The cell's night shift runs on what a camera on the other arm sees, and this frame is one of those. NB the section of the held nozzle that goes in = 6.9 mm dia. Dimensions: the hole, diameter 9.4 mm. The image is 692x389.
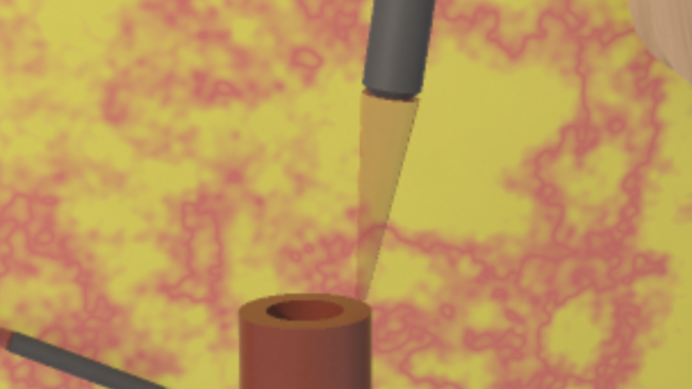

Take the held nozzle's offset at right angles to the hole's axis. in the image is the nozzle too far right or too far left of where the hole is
too far right
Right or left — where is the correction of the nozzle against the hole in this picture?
Left
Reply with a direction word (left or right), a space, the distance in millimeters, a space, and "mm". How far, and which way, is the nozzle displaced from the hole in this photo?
right 7 mm
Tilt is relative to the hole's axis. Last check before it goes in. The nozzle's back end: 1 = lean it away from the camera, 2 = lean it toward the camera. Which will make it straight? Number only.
1
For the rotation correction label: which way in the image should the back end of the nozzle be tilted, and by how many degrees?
Left, 8.3°
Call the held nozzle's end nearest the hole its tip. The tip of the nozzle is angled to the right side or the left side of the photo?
It is angled to the left side.
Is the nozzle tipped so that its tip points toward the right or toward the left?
Its tip points toward the left.
